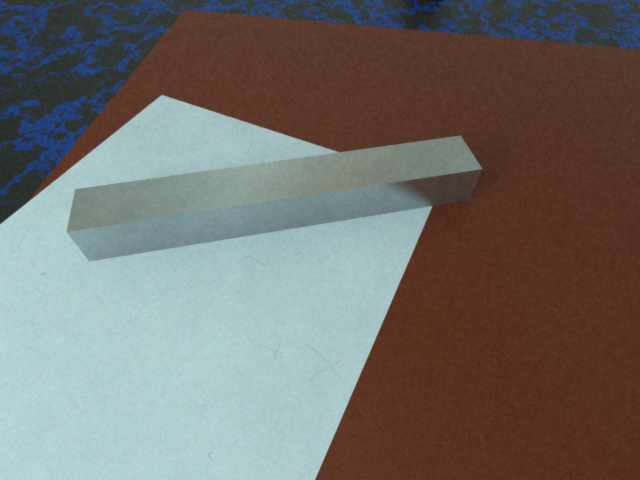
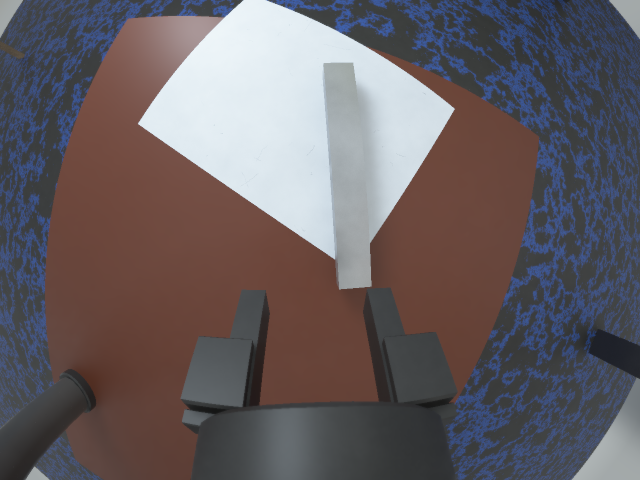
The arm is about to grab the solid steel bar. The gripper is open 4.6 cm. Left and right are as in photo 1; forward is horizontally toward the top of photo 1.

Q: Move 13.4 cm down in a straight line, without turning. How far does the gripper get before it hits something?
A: All the way
